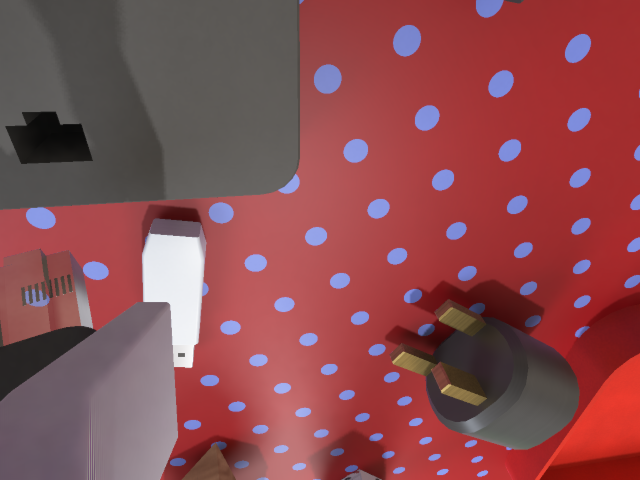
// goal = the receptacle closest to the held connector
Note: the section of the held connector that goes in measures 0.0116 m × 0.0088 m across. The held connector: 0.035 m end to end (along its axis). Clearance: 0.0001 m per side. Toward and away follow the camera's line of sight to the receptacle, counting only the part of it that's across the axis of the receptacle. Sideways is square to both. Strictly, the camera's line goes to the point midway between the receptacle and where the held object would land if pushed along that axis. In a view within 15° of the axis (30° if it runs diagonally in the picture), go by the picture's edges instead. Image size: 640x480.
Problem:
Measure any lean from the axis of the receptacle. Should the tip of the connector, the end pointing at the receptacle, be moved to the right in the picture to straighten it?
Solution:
Yes
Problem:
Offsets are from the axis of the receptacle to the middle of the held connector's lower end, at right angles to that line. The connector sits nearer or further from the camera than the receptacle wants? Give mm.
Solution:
Further, 12.8 mm.
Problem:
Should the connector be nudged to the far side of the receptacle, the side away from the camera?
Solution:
No
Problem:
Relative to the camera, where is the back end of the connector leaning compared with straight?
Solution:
Away from the camera
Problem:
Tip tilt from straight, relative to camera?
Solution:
5.3° toward the camera.
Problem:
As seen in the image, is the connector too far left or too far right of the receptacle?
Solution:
Too far right
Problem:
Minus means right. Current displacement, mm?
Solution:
-9.3 mm
